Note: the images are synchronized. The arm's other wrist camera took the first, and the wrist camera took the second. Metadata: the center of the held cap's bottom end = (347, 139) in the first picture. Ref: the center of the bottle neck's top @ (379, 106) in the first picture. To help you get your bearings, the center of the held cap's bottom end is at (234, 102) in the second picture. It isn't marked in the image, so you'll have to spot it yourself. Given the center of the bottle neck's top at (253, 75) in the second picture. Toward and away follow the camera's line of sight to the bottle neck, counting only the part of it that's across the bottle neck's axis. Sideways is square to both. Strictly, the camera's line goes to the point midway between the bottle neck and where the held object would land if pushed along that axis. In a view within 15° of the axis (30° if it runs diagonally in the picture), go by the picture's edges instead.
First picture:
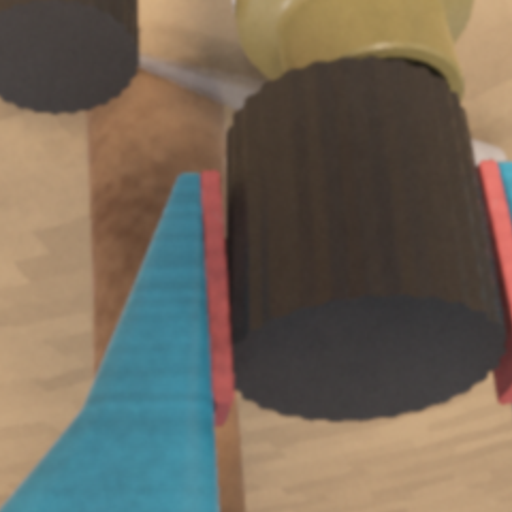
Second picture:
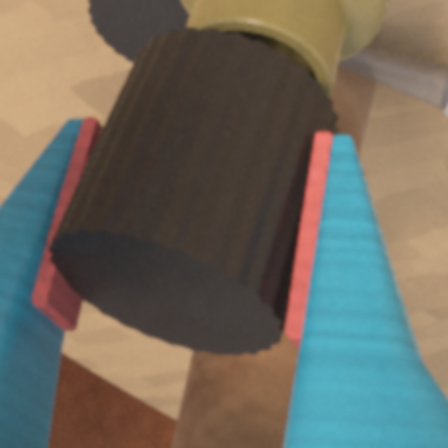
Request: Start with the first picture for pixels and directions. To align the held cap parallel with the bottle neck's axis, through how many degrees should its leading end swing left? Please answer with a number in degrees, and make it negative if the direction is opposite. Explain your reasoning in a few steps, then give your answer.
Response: Leading end at (347, 139)
20 mm back along its center line: (361, 299)
If it were straight, that would be at (376, 299)
The difference has a component of 15.2 px left
At about 10.5 px/mm, that's 15.2 / 10.5 = 1.4 mm
Its rear end leans asin(1.4 / 20) = 4° that way, so its leading end points right
So: +4
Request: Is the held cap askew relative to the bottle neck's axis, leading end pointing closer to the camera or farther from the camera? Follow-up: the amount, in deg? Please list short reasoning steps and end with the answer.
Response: If it were straight, the held cap would be seen about 53° from end-on
It's seen about 51° from end-on
Its rear end leans 53 - 51 = 2° closer to the camera, so its leading end points farther from the camera
So: 2° farther
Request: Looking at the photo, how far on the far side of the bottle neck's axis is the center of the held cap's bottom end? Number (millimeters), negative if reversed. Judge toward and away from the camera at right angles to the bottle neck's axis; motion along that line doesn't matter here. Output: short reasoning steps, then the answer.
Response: The first picture: leading end at (347, 139), bottle neck at (379, 106)
The second picture: leading end at (234, 102), bottle neck at (253, 75)
Let g be the gap along the axis, d the offset away from the first picture's camera, and s the offset to the right in the first picture
s ≈ -4.1 mm
In the first picture it looks 2.6 mm out along the axis: 0.78 g + 0.63 d + 0.01 s = 2.6
In the second picture it looks -1.3 mm across the axis (right is positive): 0.65 d + 0.76 s = -1.3
Solving: g = 1.1 mm, d = 2.8 mm
So: +2.8
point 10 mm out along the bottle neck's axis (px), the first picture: (396, 182)
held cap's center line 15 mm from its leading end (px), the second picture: (196, 205)
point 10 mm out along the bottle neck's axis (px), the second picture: (235, 143)
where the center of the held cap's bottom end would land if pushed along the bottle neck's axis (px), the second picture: (236, 95)
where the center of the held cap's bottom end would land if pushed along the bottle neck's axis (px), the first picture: (345, 130)
